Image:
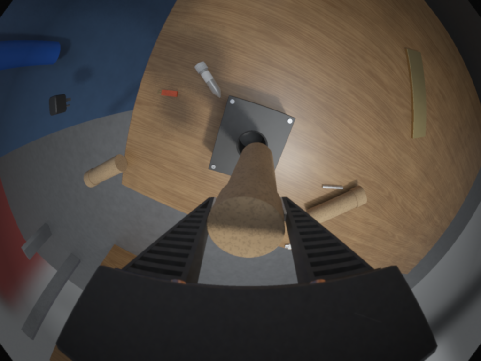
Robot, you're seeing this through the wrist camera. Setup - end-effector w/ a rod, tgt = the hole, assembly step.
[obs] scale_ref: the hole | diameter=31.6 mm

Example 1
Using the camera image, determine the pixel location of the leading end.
(256, 158)

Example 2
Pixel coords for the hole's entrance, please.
(252, 145)

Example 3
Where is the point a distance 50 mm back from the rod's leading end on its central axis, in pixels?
(253, 180)

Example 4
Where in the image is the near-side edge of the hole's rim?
(250, 132)

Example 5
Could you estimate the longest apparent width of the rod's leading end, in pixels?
32 px

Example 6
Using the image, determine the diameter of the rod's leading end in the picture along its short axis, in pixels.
30 px

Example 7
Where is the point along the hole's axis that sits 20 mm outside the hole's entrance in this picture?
(252, 151)

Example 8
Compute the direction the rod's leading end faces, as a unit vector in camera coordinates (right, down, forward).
[0.13, -0.41, 0.90]

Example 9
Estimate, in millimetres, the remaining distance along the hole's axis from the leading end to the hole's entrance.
Can't tell exactly from this far: about 26 to 47 mm. A closer look would settle it.

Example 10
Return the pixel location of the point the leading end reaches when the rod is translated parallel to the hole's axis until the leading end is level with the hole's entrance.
(255, 147)

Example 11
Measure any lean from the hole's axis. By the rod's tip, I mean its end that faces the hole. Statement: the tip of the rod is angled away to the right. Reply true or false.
true

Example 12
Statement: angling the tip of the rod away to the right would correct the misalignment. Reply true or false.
false

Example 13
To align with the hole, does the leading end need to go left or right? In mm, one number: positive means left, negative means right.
3.1

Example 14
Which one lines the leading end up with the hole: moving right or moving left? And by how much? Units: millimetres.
left, 3.1 mm

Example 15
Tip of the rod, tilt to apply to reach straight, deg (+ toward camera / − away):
2°

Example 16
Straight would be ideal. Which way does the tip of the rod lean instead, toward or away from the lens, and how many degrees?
Away from the lens, 2°
